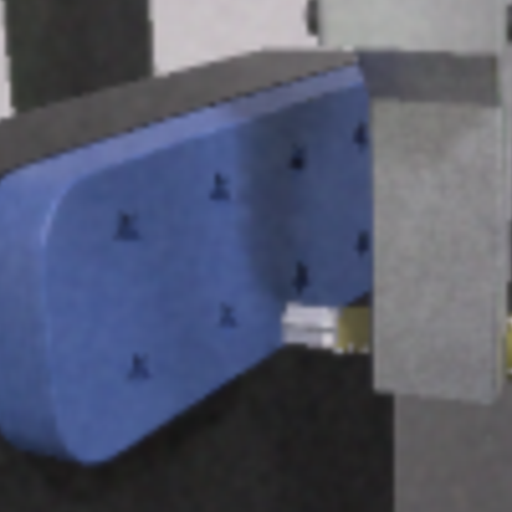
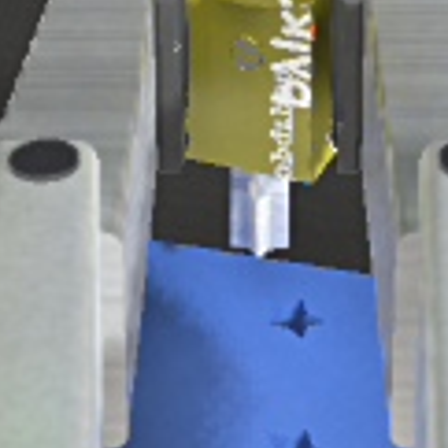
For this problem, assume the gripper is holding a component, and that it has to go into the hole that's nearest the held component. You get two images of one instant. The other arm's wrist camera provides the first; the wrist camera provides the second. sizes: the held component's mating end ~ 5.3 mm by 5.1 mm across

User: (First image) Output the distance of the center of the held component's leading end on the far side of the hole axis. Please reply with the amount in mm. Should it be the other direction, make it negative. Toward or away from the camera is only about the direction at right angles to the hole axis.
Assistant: +4

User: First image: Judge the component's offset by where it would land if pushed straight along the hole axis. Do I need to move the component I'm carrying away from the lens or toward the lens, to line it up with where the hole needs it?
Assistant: I need to move it toward the lens.

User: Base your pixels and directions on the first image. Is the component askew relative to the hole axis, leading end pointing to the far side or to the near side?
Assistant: Near side

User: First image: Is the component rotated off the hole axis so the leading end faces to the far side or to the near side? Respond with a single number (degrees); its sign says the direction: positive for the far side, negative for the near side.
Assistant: -10

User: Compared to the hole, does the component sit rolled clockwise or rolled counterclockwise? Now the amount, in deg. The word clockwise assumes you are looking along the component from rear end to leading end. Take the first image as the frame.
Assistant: Clockwise, 22°
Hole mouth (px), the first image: (228, 320)
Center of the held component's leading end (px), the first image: (286, 323)
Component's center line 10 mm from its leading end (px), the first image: (354, 330)
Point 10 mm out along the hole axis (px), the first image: (290, 329)
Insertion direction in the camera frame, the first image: [-0.83, -0.22, 0.52]
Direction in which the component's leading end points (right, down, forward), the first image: [-0.92, -0.15, 0.37]
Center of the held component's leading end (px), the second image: (260, 242)
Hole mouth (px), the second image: (292, 316)
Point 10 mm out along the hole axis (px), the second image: (312, 227)
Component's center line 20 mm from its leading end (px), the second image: (260, 49)
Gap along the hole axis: 7 mm
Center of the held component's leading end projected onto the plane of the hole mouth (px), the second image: (246, 303)
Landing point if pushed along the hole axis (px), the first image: (244, 317)
